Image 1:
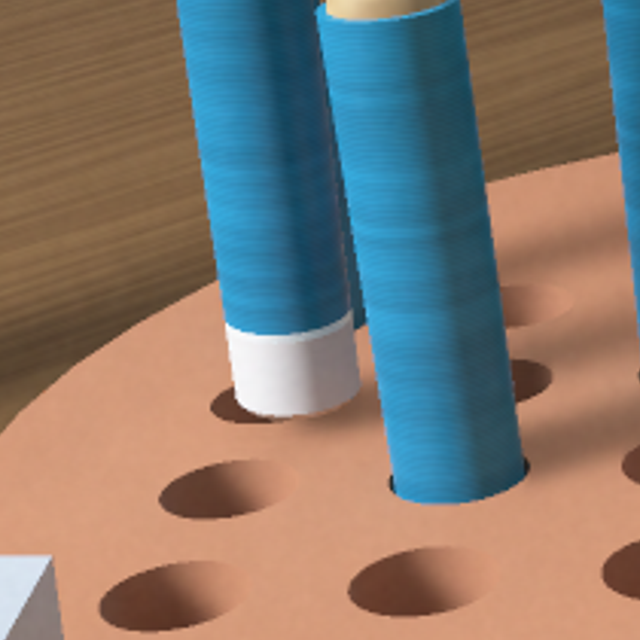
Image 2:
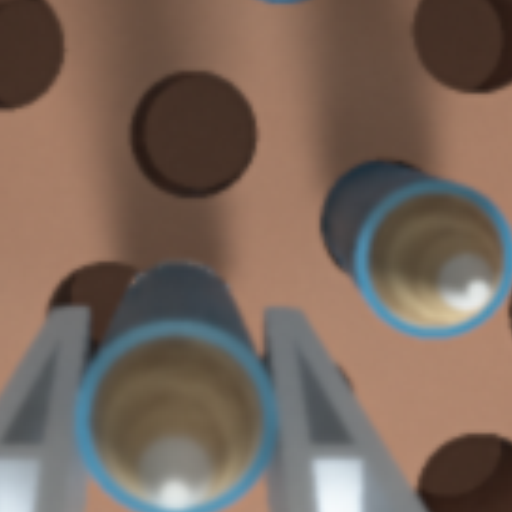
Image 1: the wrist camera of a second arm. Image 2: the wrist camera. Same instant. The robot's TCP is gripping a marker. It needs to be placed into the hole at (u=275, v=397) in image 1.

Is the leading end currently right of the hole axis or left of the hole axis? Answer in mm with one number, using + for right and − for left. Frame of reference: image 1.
2.9
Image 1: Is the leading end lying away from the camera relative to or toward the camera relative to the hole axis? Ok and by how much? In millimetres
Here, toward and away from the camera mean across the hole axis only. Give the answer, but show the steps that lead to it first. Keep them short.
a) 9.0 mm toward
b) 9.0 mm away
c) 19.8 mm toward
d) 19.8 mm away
Leading end at (299, 397), hole at (275, 397)
Gap along the axis ≈ 3.1 mm
Pushed straight in, it lands at (304, 420)
Its miss has a component of 27.3 px toward the camera
Scale that way ≈ 3.02 px/mm
Offset = 27.3 / 3.02 = 9.0 mm
Answer: a
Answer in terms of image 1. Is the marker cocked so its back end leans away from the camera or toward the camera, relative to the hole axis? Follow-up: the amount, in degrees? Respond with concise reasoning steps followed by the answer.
Leading end at (299, 397)
30 mm back along its center line: (266, 156)
If it were straight, that would be at (255, 155)
The difference has a component of 2.3 px toward the camera
At about 2.47 px/mm, that's 2.3 / 2.47 = 0.9 mm
Its back end leans asin(0.9 / 30) = 2° that way, so its leading end points away from the camera
Answer: Toward, 2°
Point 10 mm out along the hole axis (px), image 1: (261, 322)
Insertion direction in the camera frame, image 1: [0.09, 0.87, 0.49]
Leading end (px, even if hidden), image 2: (178, 316)
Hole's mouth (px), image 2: (107, 323)
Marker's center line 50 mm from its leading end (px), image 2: (177, 364)
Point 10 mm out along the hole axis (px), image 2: (100, 333)
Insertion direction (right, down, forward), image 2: [0.04, -0.17, 0.98]
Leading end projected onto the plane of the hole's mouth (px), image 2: (179, 313)
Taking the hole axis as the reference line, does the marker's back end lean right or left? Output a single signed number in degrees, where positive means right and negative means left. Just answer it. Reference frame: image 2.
2
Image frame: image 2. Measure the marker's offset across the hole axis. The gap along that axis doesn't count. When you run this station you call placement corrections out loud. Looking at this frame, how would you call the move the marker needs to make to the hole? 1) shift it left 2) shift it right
1
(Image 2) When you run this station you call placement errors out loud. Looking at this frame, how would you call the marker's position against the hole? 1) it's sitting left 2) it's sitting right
2
